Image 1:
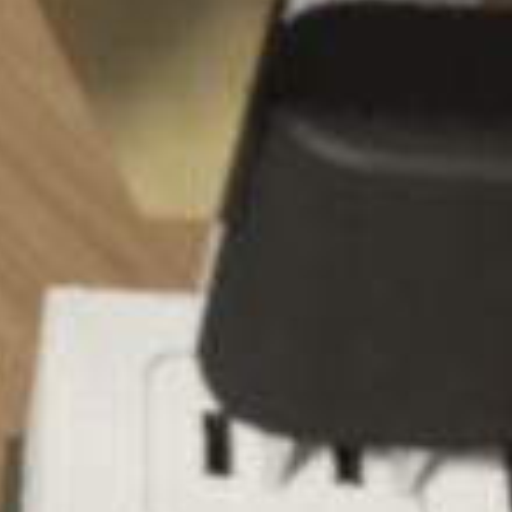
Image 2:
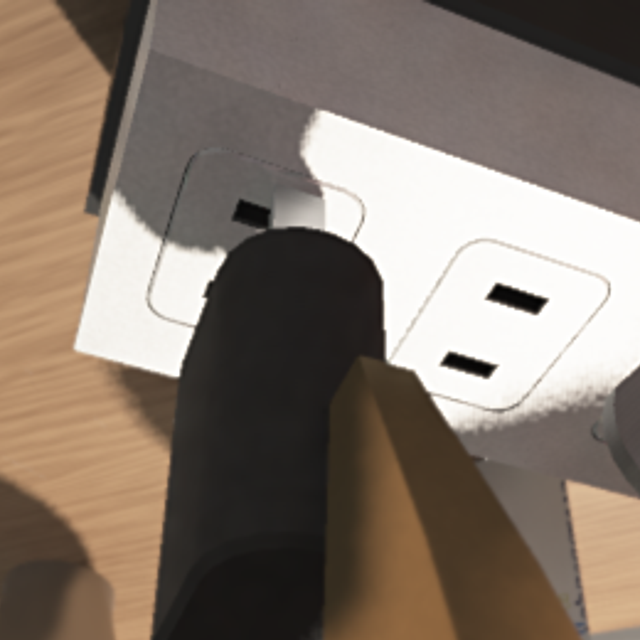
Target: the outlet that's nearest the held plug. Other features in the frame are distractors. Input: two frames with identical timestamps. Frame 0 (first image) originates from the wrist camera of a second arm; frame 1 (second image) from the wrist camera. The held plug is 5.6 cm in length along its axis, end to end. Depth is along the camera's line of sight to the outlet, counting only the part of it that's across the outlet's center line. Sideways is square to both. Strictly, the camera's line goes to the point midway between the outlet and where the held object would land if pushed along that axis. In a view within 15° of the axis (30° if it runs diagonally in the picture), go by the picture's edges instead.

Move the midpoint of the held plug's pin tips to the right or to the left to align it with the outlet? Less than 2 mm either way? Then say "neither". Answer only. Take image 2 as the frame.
left
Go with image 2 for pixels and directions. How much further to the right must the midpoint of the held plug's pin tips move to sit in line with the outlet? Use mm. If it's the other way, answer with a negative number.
-3.6
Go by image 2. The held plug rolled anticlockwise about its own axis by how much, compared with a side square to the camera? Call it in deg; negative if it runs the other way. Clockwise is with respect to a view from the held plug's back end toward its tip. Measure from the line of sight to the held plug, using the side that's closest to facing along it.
-18
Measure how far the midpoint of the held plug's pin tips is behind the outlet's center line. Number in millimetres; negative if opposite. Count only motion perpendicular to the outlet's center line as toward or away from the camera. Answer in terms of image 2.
-3.9
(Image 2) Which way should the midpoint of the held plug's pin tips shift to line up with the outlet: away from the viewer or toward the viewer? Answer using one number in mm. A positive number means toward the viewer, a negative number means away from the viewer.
-3.9
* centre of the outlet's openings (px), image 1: (282,448)
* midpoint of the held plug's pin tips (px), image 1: (332,470)
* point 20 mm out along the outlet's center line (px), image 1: (319,327)
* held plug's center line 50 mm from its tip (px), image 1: (451,127)
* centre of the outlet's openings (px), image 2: (250,259)
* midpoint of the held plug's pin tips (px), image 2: (280,236)
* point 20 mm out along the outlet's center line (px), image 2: (242,378)
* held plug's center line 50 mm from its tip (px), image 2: (266,586)
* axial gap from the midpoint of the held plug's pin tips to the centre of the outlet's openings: 0.2 mm
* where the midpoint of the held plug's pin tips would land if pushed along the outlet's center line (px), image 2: (280,235)
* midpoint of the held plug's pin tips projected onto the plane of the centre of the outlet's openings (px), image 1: (332,471)
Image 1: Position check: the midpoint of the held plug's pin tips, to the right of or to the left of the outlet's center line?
right
